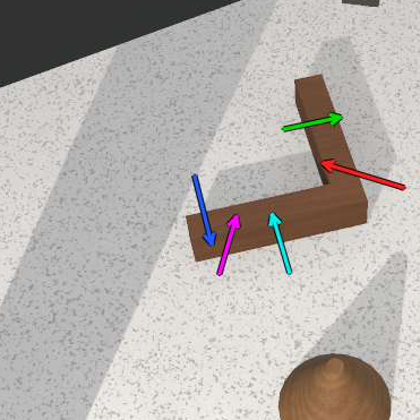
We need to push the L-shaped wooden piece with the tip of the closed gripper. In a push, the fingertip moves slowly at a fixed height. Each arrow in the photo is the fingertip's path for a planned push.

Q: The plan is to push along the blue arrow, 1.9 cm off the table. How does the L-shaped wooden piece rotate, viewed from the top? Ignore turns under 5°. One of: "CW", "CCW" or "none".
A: CCW
